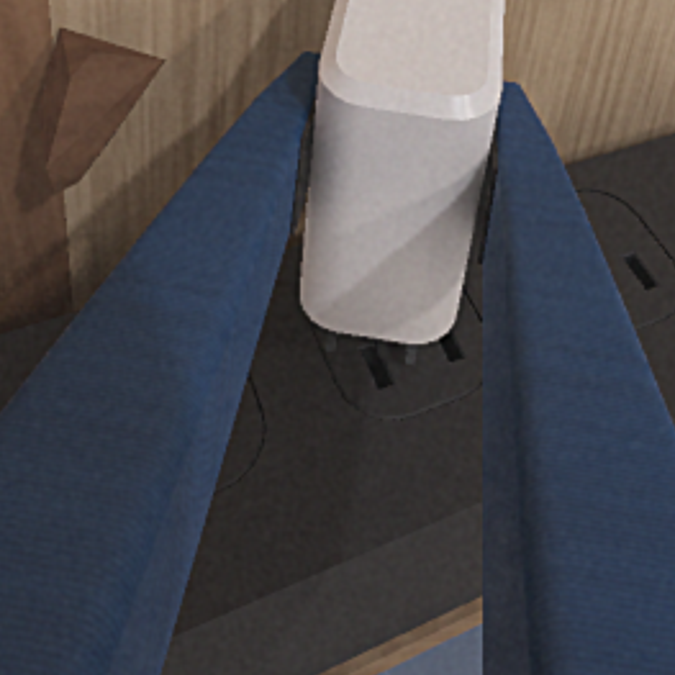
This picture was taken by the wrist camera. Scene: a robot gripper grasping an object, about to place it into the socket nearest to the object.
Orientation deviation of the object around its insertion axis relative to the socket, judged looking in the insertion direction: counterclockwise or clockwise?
clockwise
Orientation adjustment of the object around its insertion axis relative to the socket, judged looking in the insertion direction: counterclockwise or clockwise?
counterclockwise
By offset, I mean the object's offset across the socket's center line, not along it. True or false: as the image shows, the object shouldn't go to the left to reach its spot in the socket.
True
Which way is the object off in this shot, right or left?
It's off to the left.
